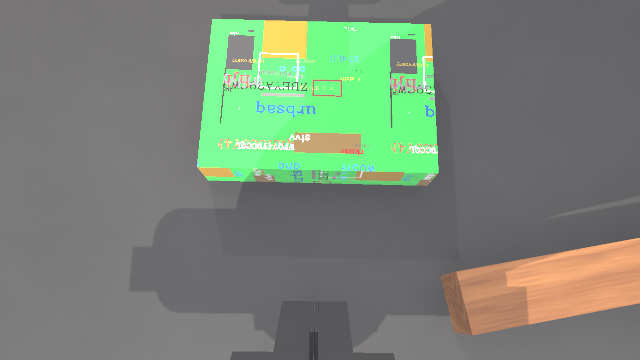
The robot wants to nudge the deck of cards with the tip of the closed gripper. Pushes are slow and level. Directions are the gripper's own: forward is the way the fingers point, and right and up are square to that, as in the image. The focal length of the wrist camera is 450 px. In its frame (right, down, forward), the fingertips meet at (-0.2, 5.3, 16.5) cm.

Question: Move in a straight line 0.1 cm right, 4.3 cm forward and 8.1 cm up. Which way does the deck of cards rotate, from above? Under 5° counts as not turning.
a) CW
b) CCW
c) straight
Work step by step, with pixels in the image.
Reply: The push goes from (314, 326) to (319, 98).
In the image, it goes mostly up.
The center of mass is at (319, 102).
The push's line passes through the center of mass.
Pushing up, through the center of mass, slides it with almost no turn.
Answer: c

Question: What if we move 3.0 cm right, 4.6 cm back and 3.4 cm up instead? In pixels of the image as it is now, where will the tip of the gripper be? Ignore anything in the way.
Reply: (433, 301)

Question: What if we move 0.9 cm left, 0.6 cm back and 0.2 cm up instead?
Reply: (288, 328)

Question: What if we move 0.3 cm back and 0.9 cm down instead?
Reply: (313, 353)

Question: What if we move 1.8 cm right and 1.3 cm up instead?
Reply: (363, 293)
